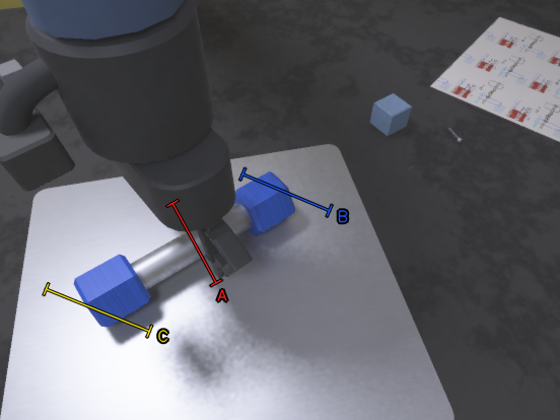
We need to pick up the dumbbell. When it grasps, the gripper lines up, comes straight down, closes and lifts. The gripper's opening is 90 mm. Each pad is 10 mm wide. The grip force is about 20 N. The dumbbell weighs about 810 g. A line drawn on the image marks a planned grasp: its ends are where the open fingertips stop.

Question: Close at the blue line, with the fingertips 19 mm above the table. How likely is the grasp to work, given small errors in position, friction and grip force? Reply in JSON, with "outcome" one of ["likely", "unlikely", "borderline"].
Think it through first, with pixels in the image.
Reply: Open fingertips: [242, 174] and [329, 210]
Way in: clear.
The fingers overlap it by 23 mm from their tips.
They meet a corner or a slope.
That's too steep for friction to hold.
Answer: {"outcome": "unlikely"}
